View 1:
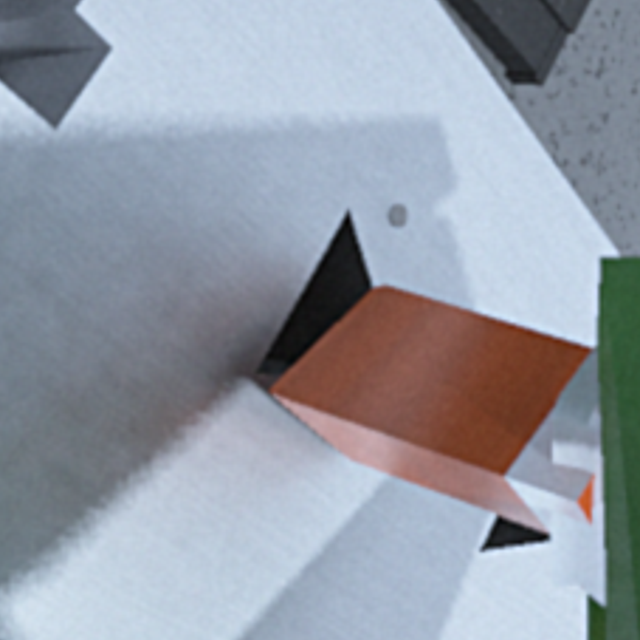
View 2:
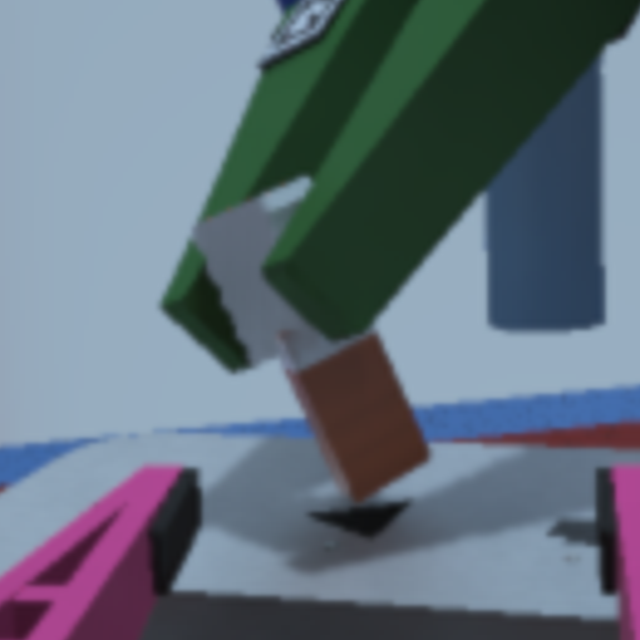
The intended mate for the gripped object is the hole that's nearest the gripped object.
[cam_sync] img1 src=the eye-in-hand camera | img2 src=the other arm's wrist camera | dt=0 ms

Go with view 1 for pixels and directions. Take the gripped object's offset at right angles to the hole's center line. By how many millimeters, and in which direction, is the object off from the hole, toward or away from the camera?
2 mm toward the camera

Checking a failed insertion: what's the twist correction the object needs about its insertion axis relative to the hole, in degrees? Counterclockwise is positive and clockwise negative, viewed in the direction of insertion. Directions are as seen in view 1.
25°

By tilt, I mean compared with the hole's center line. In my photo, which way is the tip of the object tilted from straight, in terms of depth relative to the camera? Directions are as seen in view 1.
Toward the camera

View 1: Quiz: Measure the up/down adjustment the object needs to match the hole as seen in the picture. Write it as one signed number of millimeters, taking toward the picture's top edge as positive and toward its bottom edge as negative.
+5 mm

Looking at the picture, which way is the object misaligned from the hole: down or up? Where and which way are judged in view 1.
Down

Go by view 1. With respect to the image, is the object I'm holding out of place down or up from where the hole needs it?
down

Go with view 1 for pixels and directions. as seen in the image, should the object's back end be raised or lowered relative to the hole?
it should be raised.

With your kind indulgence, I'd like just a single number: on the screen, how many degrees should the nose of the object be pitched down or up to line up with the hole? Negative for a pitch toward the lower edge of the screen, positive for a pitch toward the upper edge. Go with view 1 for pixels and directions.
-9°

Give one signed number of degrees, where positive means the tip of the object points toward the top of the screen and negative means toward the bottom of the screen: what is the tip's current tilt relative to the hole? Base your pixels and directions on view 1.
9
